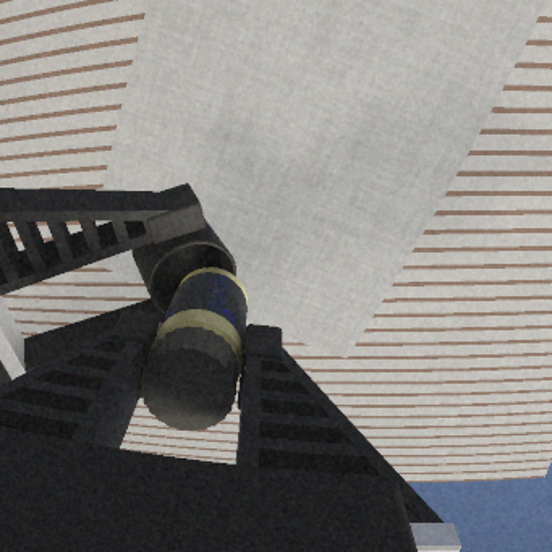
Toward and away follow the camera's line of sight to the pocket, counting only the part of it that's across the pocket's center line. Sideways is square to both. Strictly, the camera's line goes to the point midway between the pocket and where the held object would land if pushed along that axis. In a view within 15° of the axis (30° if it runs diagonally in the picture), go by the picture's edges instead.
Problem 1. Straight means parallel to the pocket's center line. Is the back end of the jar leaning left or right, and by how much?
Left, 16°

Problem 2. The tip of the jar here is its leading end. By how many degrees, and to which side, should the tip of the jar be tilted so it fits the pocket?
16° to the left

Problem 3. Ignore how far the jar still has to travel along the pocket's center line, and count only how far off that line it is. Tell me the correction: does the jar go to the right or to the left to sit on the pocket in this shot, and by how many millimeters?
To the left, 1.9 millimeters

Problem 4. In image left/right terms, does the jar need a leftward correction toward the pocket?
Yes

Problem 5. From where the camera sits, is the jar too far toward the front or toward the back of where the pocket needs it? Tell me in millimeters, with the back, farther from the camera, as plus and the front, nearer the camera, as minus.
+6.4 mm

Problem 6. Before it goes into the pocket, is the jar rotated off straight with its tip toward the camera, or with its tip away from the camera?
It's rotated with its tip away from the camera.

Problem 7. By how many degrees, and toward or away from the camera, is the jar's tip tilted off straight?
24 degrees, away from the camera.
